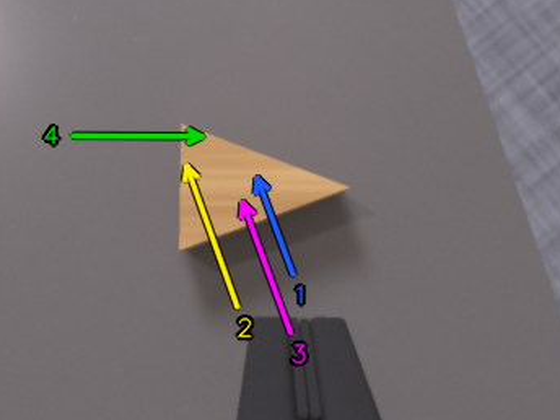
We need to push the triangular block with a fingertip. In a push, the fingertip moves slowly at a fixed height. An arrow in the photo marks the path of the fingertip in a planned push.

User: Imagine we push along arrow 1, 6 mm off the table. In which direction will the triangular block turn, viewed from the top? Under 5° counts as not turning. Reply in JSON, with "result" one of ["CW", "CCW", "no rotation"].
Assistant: {"result": "CCW"}
